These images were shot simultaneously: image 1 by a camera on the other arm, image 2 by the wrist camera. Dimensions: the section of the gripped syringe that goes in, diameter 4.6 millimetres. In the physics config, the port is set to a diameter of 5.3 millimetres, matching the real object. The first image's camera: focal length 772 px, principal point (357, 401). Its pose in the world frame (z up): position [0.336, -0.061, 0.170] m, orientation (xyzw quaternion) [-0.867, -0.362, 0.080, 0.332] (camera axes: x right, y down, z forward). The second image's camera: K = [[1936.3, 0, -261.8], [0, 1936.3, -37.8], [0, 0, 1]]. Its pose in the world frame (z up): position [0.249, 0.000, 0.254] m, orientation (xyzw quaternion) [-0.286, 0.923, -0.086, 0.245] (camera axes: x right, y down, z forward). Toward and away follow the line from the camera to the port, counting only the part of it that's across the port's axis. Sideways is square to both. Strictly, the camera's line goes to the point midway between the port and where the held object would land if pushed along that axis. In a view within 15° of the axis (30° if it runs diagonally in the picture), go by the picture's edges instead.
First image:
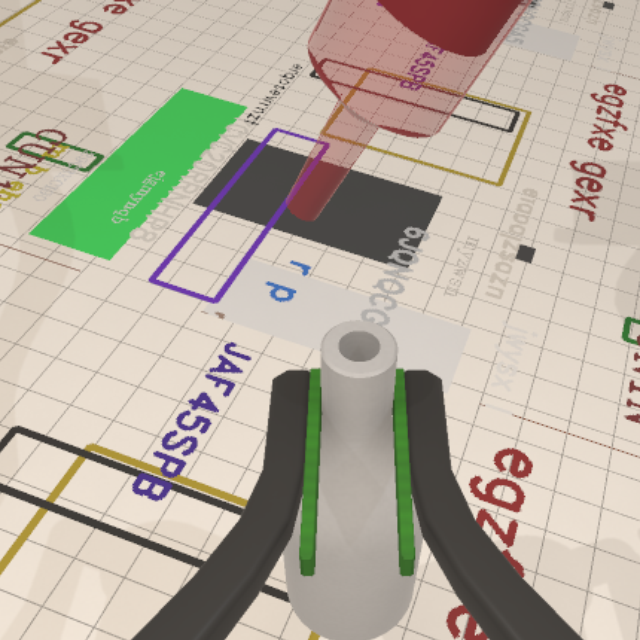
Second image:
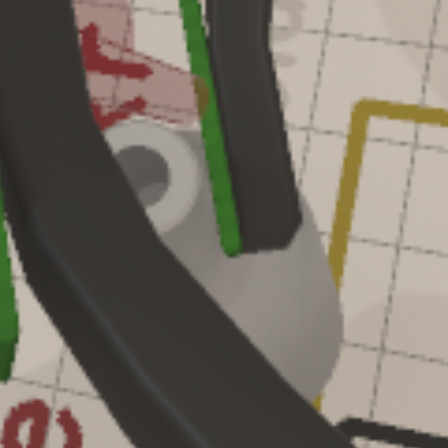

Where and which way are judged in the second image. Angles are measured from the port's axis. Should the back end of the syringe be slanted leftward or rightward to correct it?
It should be slanted rightward.

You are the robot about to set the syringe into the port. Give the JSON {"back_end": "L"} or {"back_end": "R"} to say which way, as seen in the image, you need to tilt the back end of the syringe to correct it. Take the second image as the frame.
{"back_end": "R"}

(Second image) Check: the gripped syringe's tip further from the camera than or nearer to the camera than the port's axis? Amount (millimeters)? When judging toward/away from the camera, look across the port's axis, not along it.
Nearer, 2.6 mm

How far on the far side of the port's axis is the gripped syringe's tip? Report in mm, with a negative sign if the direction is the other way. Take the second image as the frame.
-2.6

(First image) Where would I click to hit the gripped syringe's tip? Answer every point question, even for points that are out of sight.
(302, 207)

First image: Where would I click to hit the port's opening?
(359, 346)

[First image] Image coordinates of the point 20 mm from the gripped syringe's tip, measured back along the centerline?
(399, 45)

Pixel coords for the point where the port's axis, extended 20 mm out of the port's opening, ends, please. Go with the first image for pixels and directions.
(364, 218)

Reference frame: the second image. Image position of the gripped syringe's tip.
(187, 99)

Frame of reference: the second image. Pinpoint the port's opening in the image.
(137, 177)

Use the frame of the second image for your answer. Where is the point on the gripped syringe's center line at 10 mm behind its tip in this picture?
(101, 72)

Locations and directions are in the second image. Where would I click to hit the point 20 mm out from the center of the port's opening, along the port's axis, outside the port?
(95, 111)

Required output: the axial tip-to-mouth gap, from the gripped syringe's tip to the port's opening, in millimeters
20.8 mm

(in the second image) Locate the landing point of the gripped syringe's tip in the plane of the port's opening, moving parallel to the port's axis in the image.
(220, 170)

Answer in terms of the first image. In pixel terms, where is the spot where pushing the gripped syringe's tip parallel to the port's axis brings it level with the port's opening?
(307, 342)
